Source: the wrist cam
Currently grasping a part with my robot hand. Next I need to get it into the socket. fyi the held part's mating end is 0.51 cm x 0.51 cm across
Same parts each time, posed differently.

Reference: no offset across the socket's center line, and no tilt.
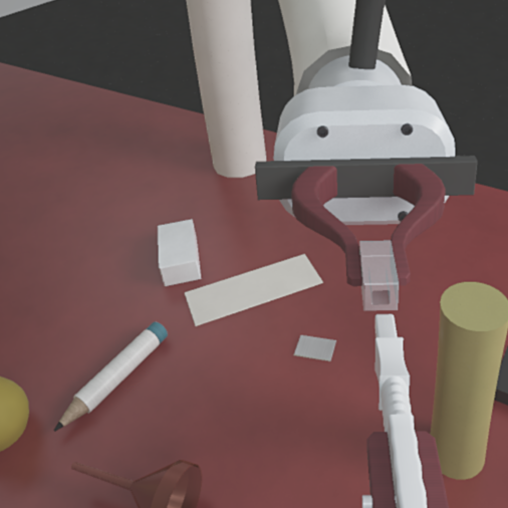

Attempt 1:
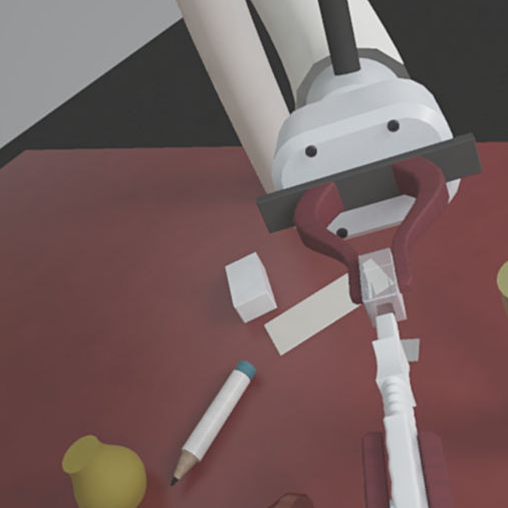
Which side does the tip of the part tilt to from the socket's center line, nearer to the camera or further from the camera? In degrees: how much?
0.0 deg

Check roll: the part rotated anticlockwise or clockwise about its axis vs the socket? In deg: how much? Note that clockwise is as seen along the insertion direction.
0.0 deg

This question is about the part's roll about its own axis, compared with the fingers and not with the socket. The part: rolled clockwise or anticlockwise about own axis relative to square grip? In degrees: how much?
Anticlockwise, 17.0 deg

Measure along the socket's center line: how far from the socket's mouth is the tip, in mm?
4.3 mm

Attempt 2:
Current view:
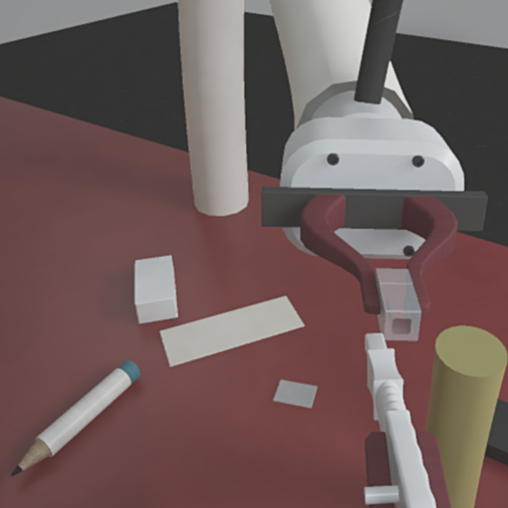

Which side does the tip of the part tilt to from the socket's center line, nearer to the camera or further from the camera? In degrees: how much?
Further, 4.7 deg

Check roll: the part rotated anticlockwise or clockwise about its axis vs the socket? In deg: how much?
Anticlockwise, 3.6 deg

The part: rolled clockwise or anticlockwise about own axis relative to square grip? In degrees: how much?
Anticlockwise, 0.3 deg

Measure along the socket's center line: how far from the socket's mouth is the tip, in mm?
0.4 mm
